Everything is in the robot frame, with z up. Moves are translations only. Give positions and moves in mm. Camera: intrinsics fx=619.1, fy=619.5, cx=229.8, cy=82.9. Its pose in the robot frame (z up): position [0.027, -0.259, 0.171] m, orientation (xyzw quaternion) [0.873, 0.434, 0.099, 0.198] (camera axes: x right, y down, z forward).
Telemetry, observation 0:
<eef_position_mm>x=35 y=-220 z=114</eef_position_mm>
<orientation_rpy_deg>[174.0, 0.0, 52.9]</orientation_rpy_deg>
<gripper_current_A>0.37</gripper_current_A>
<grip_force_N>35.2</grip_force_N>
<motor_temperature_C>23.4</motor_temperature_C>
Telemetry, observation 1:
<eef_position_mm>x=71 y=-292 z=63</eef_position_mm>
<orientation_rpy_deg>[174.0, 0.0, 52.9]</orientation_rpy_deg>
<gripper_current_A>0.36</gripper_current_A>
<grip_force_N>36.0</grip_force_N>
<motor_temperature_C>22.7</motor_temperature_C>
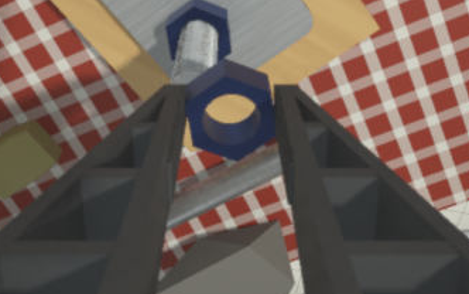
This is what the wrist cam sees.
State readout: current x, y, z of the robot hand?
x=71 y=-292 z=63
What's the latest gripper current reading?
0.36 A
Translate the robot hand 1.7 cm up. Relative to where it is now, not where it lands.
x=0 y=0 z=17
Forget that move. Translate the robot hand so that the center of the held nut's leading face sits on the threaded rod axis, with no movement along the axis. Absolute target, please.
x=69 y=-300 z=63
